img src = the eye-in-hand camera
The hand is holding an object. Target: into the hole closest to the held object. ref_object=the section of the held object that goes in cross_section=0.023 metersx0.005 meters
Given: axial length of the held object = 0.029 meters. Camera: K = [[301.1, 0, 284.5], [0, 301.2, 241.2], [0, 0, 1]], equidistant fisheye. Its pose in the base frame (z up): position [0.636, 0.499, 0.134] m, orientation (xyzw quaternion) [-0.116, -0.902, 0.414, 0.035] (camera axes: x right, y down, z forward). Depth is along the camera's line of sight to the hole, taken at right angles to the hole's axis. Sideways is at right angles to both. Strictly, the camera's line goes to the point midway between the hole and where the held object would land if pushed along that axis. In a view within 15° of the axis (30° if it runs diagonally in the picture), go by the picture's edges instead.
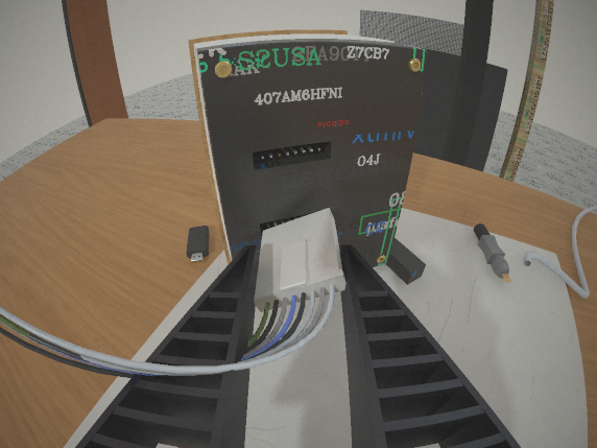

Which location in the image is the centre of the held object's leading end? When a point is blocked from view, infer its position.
[298, 224]

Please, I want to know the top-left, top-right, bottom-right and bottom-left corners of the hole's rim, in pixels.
[259, 223], [327, 209], [326, 223], [261, 237]

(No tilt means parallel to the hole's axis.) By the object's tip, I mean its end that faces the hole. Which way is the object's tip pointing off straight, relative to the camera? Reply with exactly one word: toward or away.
away

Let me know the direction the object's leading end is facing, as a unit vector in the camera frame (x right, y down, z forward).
[0.03, -0.64, 0.77]

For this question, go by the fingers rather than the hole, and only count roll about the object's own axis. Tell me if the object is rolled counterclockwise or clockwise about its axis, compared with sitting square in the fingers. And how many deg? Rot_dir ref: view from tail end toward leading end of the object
counterclockwise, 22 degrees

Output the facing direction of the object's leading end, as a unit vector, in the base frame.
[-0.26, -0.96, -0.02]

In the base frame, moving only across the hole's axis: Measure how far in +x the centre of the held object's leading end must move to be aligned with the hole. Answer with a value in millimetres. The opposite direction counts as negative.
0.0

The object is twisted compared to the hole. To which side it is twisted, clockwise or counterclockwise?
Counterclockwise

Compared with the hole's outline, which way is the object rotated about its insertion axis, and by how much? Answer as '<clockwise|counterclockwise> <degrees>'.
counterclockwise 22

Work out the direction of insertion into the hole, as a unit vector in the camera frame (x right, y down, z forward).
[-0.29, -0.62, 0.73]

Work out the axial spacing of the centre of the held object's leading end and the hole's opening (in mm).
3.6 mm

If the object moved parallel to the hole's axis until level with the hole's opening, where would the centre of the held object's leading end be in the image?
[294, 218]

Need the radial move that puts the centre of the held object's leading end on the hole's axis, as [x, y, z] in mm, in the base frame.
[0.0, 0.0, -2.1]

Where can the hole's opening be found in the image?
[294, 223]

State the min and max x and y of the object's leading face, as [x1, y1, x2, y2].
[263, 207, 334, 240]

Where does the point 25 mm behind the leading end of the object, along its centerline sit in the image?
[298, 282]

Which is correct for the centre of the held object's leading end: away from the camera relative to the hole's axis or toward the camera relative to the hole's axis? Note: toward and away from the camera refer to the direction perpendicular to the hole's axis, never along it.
toward

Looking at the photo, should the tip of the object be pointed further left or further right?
It should be pointed further left.

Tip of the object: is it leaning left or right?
Right.

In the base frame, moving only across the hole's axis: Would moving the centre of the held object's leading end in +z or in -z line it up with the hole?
-z

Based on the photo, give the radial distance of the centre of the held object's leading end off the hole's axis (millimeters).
2.1 mm
